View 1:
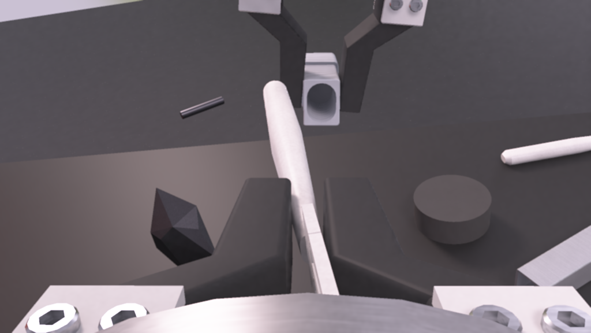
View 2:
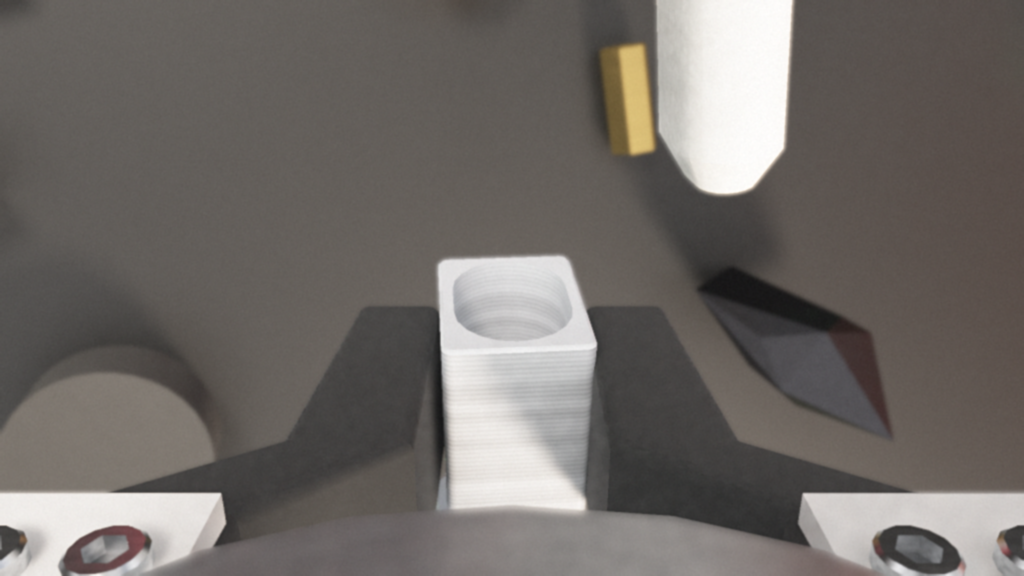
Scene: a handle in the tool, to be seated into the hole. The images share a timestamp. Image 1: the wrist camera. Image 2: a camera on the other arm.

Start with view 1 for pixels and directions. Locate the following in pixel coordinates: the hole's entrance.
(321, 103)
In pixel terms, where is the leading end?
(275, 96)
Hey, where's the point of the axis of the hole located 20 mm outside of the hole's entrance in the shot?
(322, 115)
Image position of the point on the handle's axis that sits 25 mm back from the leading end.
(279, 112)
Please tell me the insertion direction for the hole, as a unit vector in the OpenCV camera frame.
[0.02, -0.38, 0.93]
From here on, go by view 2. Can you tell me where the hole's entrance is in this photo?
(511, 298)
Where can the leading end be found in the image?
(718, 175)
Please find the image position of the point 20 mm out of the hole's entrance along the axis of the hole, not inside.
(513, 129)
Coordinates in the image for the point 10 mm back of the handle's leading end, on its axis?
(719, 75)
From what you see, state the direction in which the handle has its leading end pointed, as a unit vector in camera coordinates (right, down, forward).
[0.10, 0.86, 0.49]
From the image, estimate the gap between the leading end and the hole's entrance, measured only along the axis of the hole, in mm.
17 mm
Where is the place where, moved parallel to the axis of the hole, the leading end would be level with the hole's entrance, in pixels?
(697, 326)
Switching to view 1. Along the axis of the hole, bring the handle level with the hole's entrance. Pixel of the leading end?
(277, 86)
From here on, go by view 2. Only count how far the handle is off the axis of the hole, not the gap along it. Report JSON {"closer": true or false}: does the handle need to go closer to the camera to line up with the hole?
{"closer": false}
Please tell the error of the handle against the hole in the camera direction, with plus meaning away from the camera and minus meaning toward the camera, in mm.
-3 mm
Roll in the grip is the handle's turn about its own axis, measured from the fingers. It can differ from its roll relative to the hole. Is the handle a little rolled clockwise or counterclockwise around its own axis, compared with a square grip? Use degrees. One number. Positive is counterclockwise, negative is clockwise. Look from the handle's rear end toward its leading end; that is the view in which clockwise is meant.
6
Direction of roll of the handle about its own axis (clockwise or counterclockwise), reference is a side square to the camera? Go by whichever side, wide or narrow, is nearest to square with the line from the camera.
counterclockwise
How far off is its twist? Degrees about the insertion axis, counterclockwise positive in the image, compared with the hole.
+6
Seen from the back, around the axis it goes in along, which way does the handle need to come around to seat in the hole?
Clockwise
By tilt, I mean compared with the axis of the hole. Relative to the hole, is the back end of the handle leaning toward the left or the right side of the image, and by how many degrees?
Toward the left side, 6 degrees
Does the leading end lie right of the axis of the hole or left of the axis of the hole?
right
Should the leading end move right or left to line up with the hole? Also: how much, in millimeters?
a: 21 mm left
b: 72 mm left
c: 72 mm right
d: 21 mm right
a
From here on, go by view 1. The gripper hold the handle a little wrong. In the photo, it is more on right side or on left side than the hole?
Left side
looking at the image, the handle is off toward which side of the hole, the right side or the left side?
the left side
